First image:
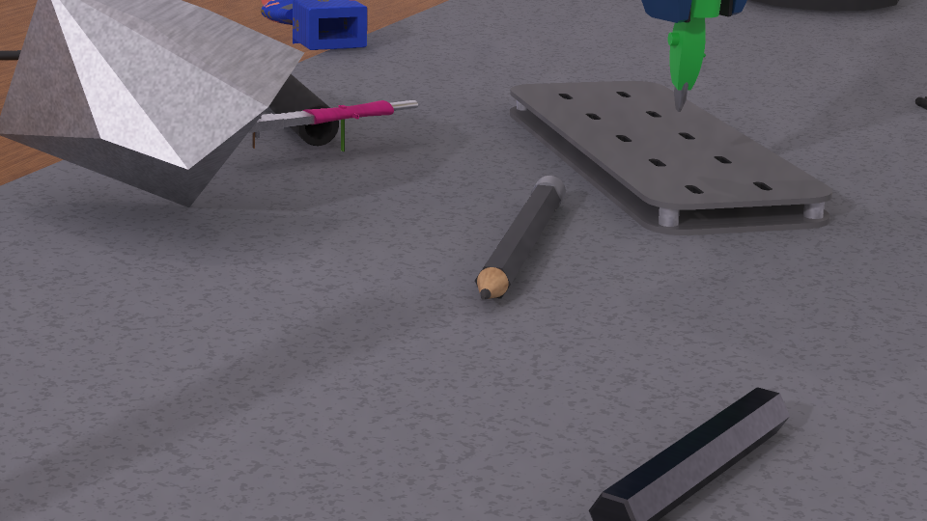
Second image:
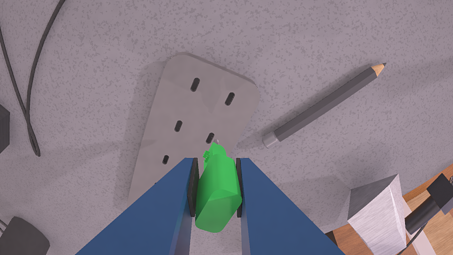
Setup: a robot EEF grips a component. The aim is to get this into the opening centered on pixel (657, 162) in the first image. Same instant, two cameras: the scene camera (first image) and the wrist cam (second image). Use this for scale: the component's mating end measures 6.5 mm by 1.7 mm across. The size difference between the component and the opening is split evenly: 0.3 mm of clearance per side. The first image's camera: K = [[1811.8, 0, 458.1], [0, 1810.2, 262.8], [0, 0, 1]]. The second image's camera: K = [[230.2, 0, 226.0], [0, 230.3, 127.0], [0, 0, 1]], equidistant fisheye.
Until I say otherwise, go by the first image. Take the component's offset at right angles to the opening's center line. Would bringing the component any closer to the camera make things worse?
Yes
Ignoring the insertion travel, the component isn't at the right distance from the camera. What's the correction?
Move it farther from the camera.
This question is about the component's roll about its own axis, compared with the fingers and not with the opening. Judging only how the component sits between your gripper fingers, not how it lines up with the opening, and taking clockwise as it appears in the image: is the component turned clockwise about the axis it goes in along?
Yes
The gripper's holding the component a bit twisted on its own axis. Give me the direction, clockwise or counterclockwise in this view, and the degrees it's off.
Clockwise, 27°
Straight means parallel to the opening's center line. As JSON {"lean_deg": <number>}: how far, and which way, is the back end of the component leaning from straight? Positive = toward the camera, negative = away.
{"lean_deg": 9}
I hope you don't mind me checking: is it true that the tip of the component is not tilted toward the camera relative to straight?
Yes
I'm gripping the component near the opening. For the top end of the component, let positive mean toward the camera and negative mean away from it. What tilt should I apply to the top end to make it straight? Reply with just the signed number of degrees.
-9
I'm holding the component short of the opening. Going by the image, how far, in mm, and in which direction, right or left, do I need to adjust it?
4 mm, left
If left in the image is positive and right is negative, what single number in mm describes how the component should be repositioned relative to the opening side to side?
+4 mm
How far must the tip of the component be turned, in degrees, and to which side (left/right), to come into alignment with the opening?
4 degrees, right
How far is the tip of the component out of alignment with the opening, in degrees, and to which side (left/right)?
4 degrees, left
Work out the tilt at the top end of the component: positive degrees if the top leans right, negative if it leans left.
+4°
